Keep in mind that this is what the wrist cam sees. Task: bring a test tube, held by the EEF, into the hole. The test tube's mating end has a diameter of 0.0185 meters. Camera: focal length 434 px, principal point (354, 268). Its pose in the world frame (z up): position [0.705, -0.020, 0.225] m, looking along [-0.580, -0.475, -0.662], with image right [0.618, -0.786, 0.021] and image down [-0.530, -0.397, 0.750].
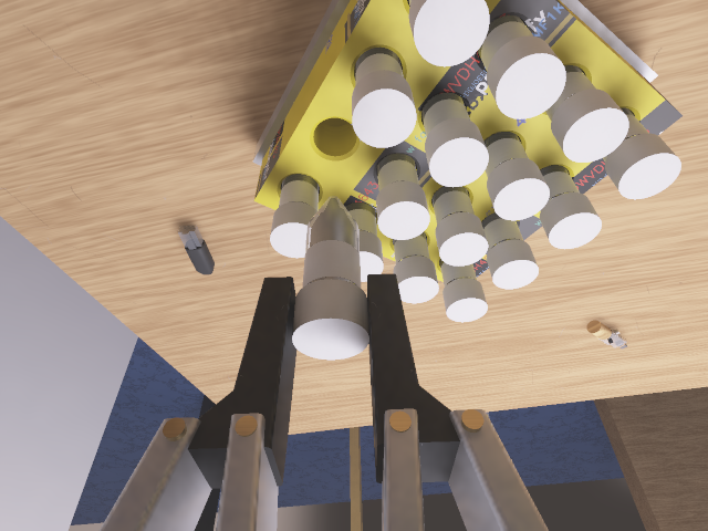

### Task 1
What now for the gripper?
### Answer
It's lined up and straight, so slide it straight in.
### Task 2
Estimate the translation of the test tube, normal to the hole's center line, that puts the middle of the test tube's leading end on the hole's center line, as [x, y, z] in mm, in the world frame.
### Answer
[-0.2, -0.4, 0.0]
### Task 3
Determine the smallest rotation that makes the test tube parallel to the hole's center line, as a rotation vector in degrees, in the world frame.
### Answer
[0, 0, 0]
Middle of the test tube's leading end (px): (333, 200)
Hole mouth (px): (335, 139)
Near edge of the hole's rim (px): (335, 119)
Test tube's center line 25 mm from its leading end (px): (332, 247)
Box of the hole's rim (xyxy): [313, 119, 356, 158]
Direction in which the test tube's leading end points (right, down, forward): [-0.02, -0.75, 0.66]
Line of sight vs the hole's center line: 32 degrees
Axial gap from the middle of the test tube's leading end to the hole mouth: 42.7 mm
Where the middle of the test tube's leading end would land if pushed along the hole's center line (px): (334, 138)
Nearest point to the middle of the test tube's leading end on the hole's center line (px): (333, 201)
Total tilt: 0 degrees
